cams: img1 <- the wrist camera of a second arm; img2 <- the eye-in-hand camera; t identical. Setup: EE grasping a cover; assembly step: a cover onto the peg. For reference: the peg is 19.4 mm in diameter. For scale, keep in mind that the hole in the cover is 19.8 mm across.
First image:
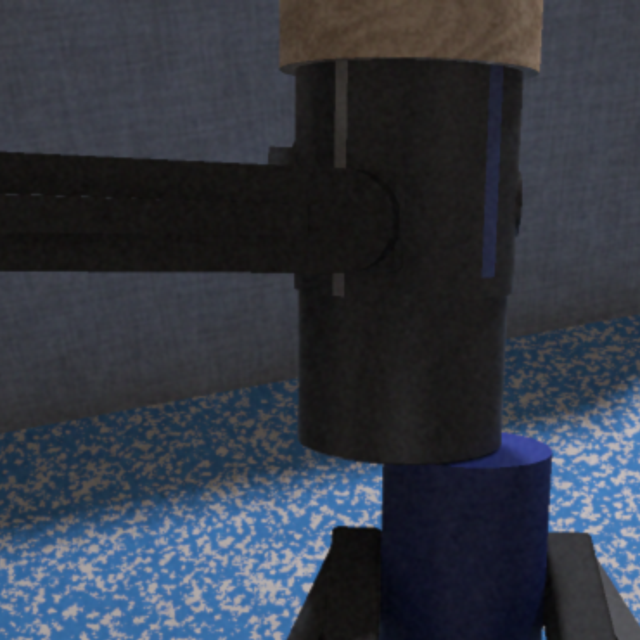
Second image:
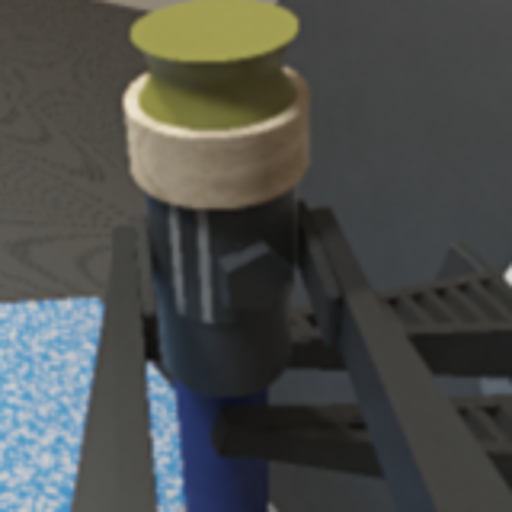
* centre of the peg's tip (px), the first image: (467, 446)
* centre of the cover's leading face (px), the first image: (399, 440)
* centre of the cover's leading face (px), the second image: (225, 351)
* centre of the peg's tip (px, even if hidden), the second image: (218, 324)
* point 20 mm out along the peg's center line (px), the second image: (215, 240)
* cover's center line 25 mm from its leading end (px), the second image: (221, 242)
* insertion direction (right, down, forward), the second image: [0.09, 0.85, 0.53]
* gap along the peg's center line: 0.2 mm
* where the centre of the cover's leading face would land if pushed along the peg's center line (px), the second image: (226, 352)
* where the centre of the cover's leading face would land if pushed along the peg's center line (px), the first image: (399, 442)
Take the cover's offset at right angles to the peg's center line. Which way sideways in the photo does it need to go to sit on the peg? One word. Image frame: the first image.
right
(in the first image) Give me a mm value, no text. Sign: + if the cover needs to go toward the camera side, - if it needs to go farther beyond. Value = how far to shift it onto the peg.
1.3
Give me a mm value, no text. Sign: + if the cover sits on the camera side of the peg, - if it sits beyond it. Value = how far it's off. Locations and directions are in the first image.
-1.3
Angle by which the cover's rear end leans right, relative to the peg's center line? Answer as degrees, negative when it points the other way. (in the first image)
0
